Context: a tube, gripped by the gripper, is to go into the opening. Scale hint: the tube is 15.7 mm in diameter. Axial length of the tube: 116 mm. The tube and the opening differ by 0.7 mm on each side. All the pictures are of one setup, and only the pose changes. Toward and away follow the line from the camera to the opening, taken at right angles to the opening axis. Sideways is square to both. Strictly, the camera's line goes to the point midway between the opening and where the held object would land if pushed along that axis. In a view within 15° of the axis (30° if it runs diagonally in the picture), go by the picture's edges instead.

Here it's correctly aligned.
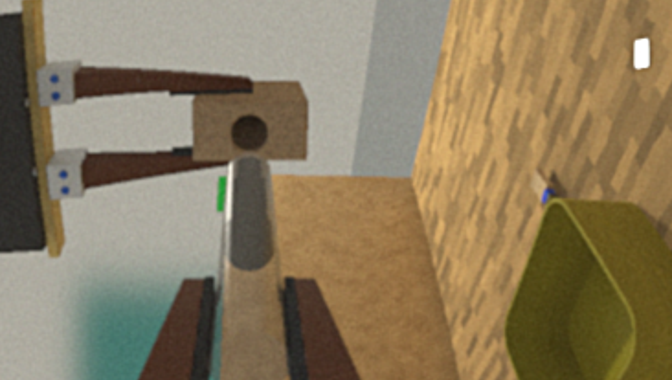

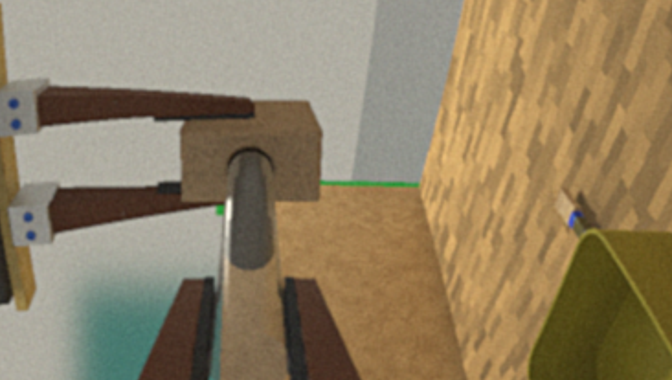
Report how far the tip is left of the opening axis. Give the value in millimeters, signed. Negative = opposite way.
0.0
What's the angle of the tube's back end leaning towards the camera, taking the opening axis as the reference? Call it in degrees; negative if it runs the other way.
-0.2
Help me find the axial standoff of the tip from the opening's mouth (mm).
4.4 mm

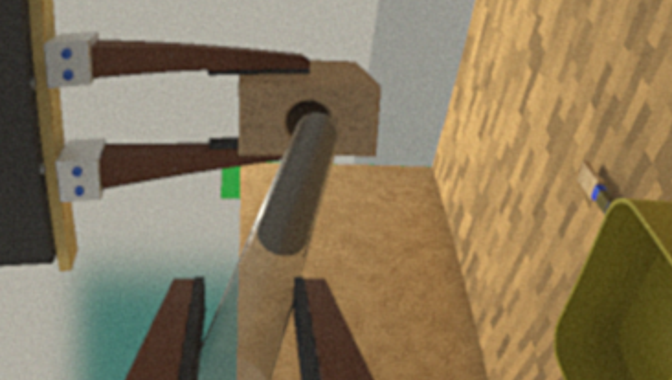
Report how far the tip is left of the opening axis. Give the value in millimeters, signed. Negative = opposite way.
-2.0
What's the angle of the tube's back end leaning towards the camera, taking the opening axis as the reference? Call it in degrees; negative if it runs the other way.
-3.7
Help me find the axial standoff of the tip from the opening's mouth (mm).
12.4 mm

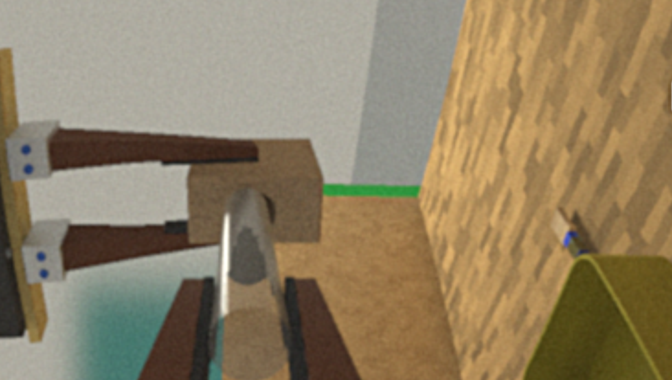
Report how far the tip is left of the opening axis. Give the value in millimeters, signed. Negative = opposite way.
3.3
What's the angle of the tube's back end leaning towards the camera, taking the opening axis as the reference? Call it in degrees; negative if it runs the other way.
8.9
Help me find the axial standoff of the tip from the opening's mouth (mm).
8.9 mm

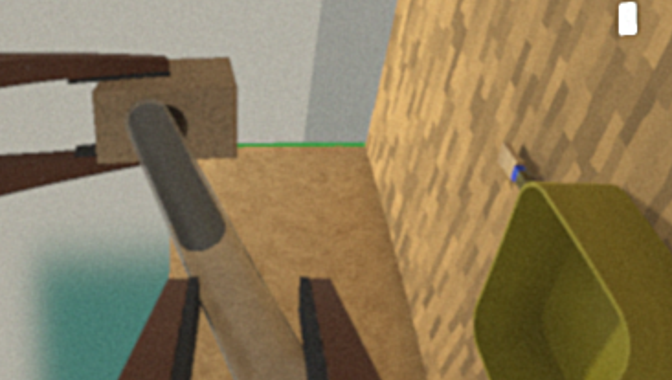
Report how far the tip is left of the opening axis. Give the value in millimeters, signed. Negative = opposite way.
7.0
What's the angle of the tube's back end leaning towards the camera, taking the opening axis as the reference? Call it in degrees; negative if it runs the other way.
-7.6
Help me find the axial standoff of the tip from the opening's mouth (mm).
11.6 mm

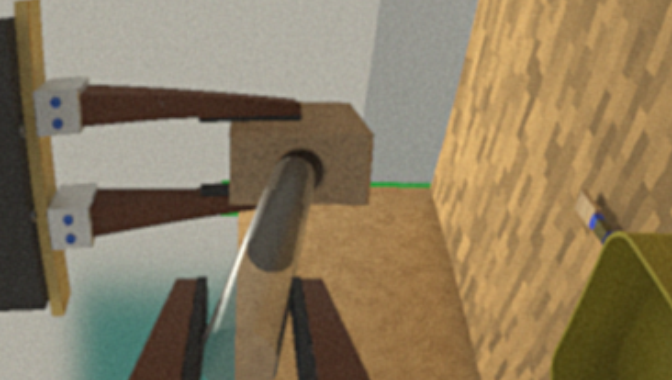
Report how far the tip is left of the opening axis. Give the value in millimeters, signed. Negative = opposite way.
2.8
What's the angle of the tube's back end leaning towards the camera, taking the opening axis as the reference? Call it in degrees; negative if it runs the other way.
2.9
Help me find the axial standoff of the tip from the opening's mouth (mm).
1.3 mm

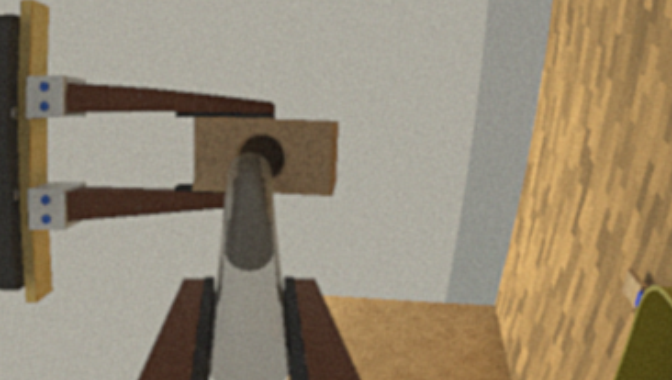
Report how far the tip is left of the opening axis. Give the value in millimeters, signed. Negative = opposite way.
3.9
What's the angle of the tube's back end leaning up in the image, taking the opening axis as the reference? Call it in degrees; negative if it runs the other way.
-13.7
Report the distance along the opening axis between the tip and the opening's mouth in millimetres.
Unclear from nearly end-on: probably 0 to 18 mm. A side view would settle it.

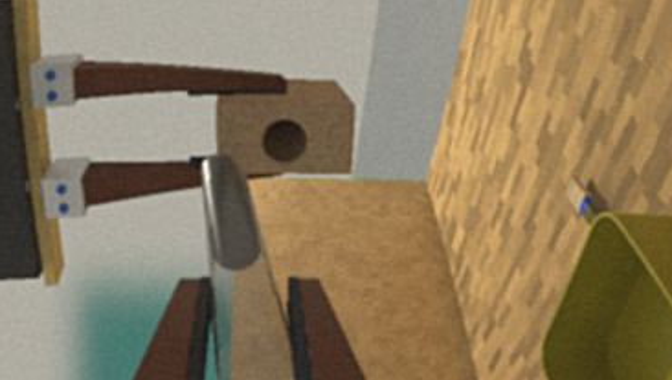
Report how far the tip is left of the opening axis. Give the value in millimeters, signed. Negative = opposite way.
23.1
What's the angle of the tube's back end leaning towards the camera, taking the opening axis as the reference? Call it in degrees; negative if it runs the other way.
-0.6
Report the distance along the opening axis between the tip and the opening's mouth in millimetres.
Unclear at this size: probably 4 to 28 mm. A closer look would help.
